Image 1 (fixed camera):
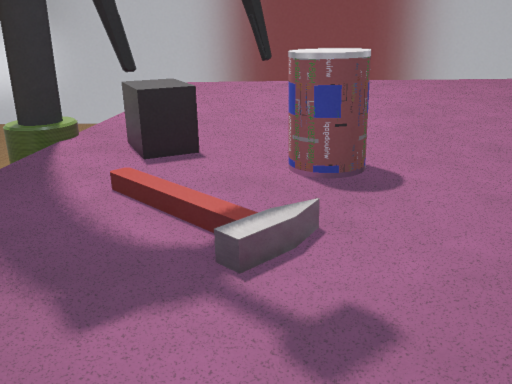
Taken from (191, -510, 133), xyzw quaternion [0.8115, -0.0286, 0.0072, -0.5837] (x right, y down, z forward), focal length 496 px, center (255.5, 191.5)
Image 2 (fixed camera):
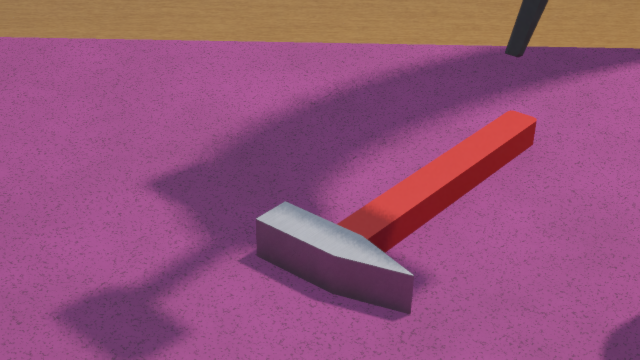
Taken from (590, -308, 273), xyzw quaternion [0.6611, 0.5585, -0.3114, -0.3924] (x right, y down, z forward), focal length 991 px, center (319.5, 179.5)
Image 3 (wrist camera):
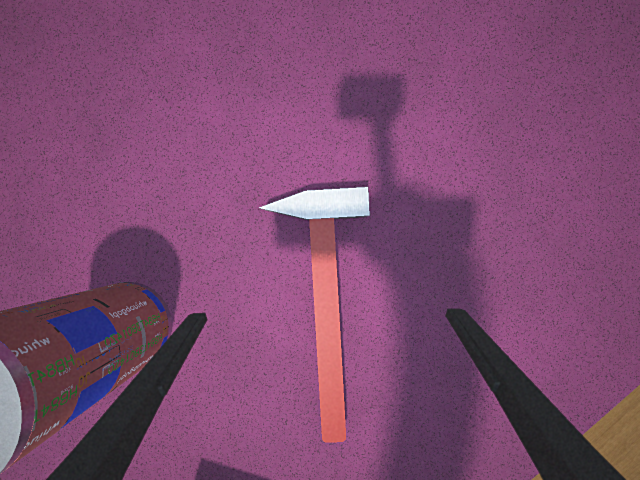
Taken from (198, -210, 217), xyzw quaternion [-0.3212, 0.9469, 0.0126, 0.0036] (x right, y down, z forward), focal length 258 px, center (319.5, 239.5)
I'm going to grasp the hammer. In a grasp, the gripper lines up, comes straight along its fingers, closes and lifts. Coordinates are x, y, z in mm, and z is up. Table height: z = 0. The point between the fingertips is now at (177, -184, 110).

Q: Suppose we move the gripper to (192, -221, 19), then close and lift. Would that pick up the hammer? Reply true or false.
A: false
